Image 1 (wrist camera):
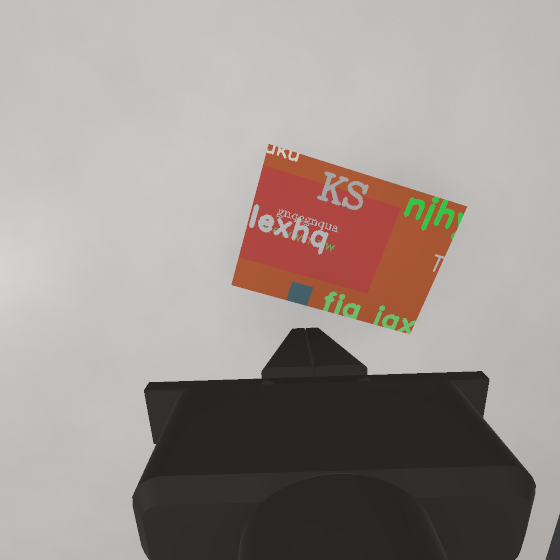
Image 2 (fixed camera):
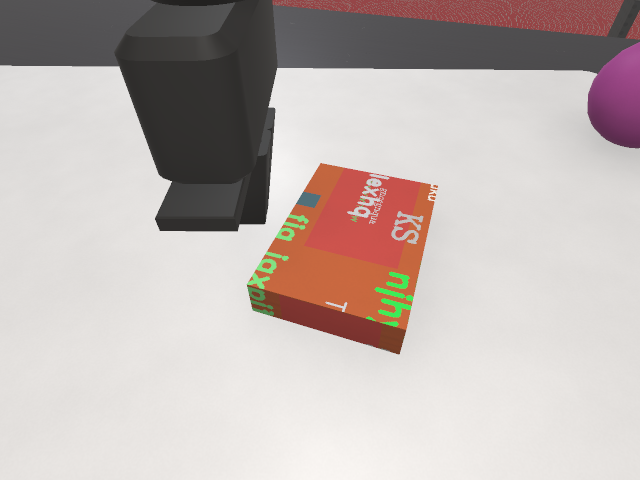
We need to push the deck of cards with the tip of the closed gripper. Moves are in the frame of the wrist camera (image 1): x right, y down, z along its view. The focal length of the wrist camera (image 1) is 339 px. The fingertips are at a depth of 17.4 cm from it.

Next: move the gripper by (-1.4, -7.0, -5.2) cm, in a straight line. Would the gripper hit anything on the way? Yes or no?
Yes

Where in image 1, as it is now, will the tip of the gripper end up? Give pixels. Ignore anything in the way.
(277, 176)

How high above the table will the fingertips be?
3.9 cm
